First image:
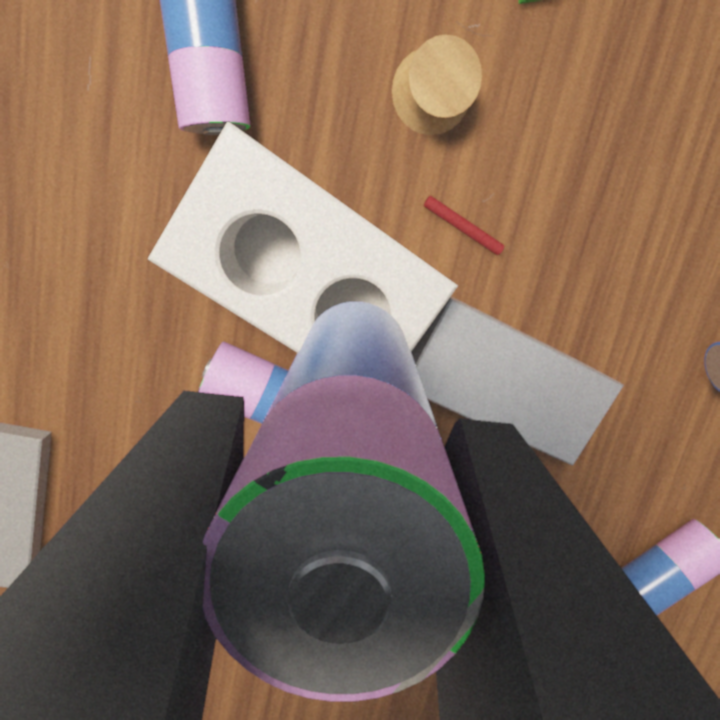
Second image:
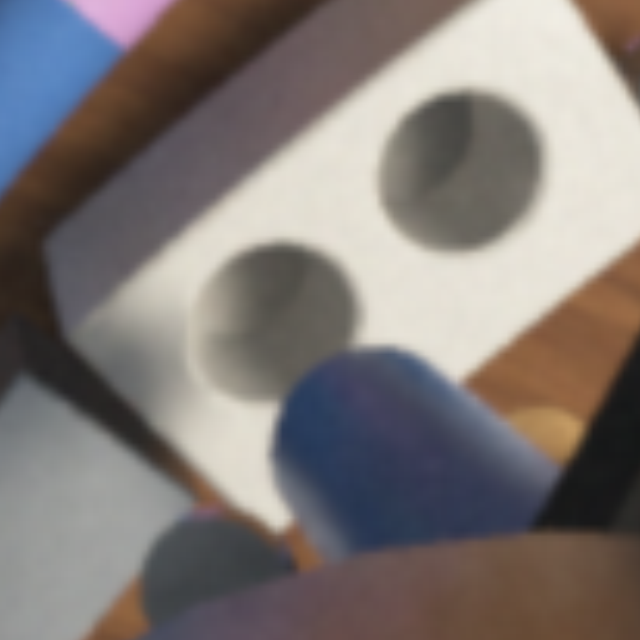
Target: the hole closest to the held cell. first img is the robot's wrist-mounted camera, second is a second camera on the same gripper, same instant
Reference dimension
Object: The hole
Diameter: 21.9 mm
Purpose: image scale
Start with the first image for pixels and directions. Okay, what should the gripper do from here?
Swing the held cell's tail end 5.1 degrees right, pivoting on its tip. Move the held cell 2.0 mm right. Then push it straight in.

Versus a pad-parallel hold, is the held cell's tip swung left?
no

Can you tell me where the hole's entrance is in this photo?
[353, 317]

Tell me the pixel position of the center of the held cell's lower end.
[356, 352]

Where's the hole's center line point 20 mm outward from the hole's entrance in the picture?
[358, 332]

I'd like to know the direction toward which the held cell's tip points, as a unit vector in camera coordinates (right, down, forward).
[0.00, -0.26, 0.96]

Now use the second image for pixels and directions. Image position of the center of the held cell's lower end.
[367, 443]

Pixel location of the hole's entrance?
[274, 328]

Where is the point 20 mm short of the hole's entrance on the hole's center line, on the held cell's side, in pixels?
[312, 387]

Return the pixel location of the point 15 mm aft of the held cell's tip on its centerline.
[416, 496]

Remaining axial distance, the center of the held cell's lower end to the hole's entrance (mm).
40.0 mm

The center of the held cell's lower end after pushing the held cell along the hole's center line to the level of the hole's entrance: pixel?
[281, 313]

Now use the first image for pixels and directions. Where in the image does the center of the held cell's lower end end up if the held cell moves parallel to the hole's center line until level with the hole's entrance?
[345, 316]
